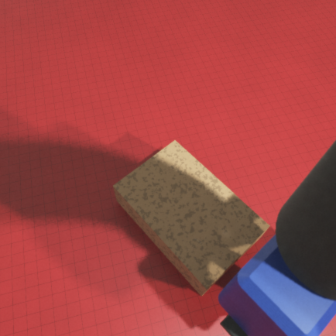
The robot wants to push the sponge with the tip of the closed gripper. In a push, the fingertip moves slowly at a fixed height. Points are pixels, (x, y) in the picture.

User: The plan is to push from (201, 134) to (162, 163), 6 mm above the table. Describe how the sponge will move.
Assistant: It slides, and turns counterclockwise by about 25° (seen from above).
